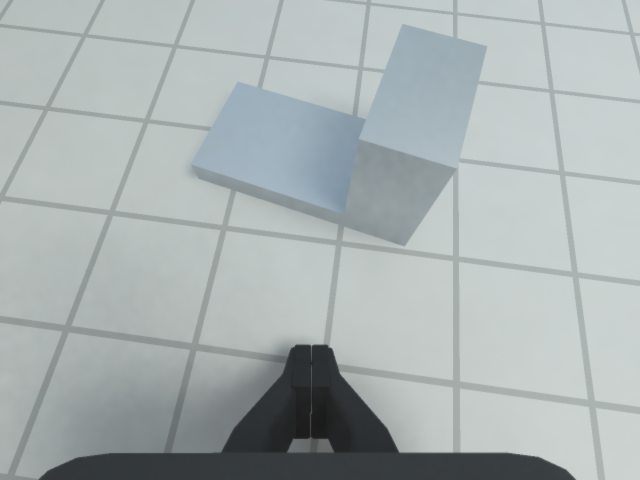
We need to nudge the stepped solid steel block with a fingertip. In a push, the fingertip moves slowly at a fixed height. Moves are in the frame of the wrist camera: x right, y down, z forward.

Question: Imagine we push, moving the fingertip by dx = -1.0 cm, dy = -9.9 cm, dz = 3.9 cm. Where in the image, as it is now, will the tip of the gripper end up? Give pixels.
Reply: (294, 153)

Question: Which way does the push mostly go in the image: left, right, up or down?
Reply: up

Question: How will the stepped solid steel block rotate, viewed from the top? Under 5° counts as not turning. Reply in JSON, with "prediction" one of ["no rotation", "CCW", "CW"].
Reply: {"prediction": "CW"}
